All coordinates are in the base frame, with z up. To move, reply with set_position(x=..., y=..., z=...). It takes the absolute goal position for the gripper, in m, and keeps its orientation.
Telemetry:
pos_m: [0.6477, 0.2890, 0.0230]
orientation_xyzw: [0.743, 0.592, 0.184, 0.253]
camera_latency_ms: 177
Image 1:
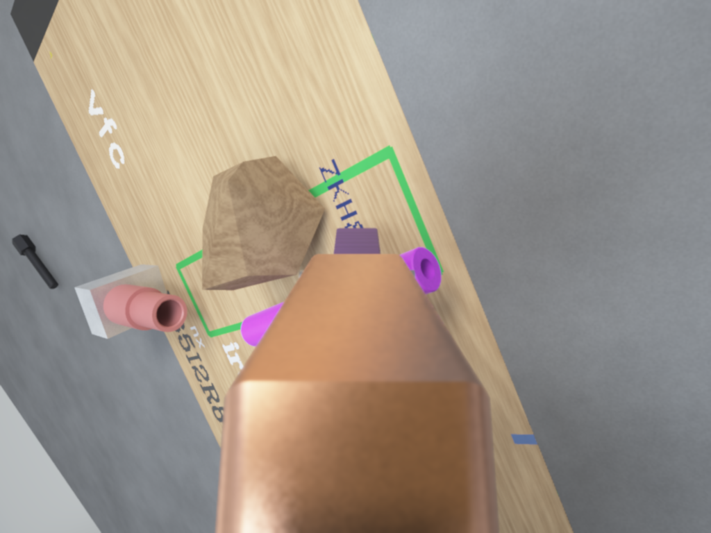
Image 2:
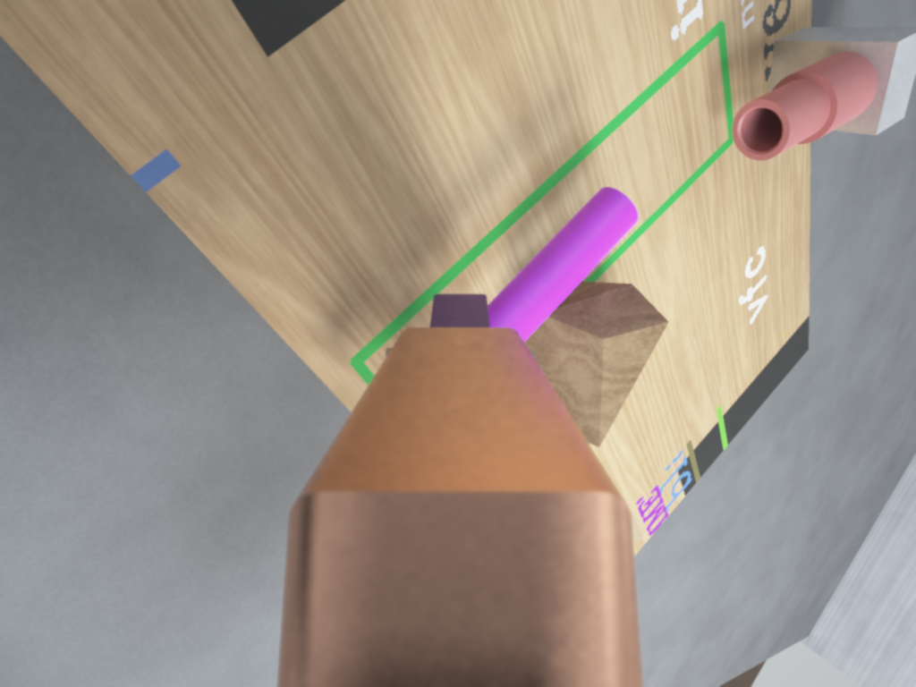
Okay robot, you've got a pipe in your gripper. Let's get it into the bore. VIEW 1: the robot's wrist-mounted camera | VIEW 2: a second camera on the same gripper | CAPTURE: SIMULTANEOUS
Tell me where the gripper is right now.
[0.6477, 0.2890, 0.0230]
